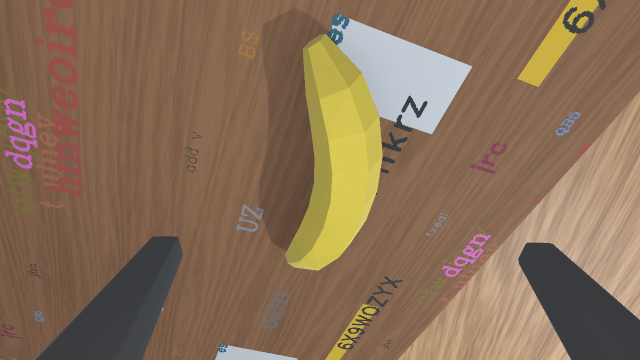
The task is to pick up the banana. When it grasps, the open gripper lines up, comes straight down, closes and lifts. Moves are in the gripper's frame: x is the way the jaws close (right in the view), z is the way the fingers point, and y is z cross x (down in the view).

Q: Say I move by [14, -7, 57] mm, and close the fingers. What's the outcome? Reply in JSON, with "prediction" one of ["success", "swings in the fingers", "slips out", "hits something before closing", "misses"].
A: {"prediction": "misses"}

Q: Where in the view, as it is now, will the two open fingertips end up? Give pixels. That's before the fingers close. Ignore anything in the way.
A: [262, 126] and [497, 131]

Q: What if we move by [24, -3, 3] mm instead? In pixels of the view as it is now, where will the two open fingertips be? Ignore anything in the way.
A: [271, 231] and [607, 237]

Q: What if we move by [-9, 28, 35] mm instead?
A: [202, 232] and [434, 236]
